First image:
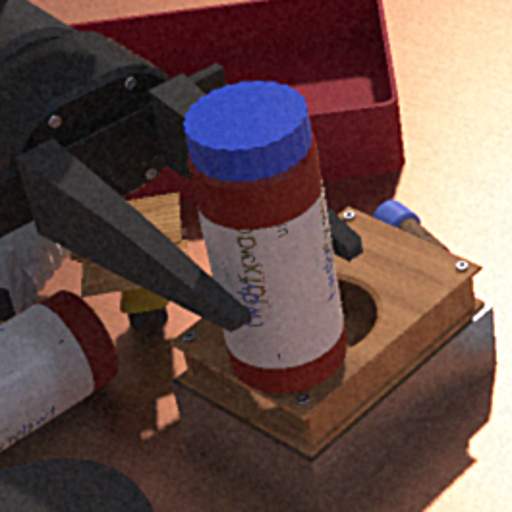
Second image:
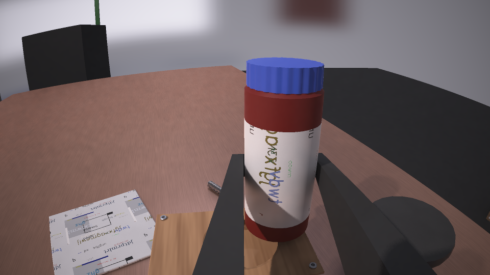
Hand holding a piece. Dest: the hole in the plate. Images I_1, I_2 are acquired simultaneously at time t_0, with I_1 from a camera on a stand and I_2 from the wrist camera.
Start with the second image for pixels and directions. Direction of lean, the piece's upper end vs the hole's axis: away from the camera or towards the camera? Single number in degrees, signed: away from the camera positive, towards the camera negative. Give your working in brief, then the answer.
If it were straight, the piece would be seen about 49° from end-on
It's seen about 49° from end-on
Its upper end leans 49 - 49 = 0°
Answer: 0

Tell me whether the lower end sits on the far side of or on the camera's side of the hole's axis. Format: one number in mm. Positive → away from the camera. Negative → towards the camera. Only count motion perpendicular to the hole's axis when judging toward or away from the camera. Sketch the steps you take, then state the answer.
The second image: lower end at [276, 222], hole at [241, 240]
The first image: lower end at [289, 356], hole at [316, 314]
Let g be the gap along the axis, d the offset away from the second image's camera, and s the offset to the right in the second image
s ≈ 22.0 mm
In the second image it looks 11.2 mm out along the axis: 0.71 g + 0.7 d - 0.06 s = 11.2
In the first image it looks -13.1 mm out along the axis: 0.77 g - 0.56 d - 0.31 s = -13.1
Solving: g = 2.8 mm, d = 15.1 mm
Answer: 15.1

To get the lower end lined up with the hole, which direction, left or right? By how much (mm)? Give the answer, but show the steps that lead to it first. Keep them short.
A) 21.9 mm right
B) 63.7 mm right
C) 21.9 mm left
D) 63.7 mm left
Lower end at [276, 222], hole at [241, 240]
Gap along the axis ≈ 2.7 mm
Pushed straight in, it lands at [276, 225]
Its miss has a component of 33.8 px right
Scale that way ≈ 1.54 px/mm
Offset = 33.8 / 1.54 = 21.9 mm
Answer: C
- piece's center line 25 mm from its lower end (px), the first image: [279, 303]
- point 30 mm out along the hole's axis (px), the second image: [241, 203]
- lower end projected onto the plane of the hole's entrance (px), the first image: [290, 362]
